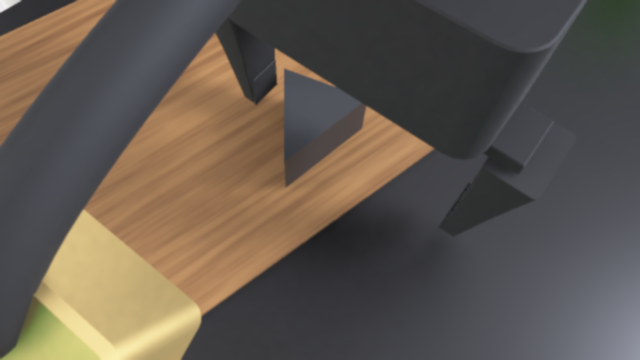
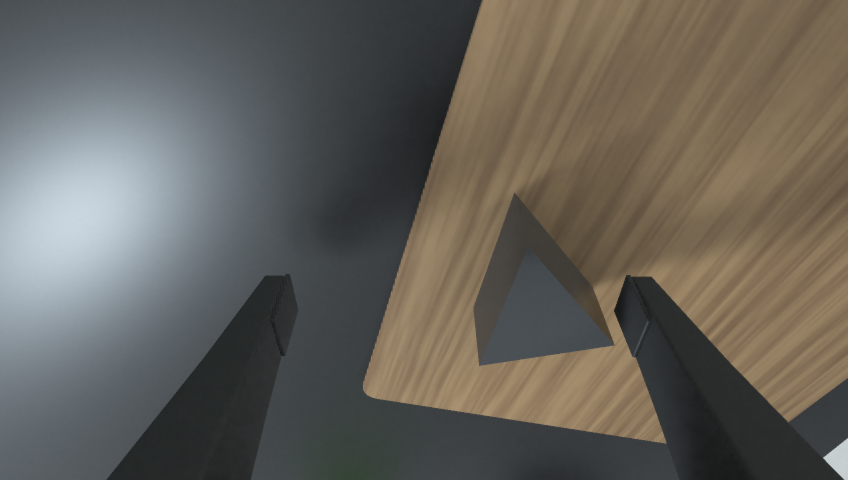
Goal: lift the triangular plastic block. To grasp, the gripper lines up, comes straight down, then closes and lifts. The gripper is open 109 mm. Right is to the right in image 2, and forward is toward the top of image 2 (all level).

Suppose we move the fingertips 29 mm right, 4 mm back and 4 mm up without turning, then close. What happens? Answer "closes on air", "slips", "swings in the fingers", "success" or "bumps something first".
success
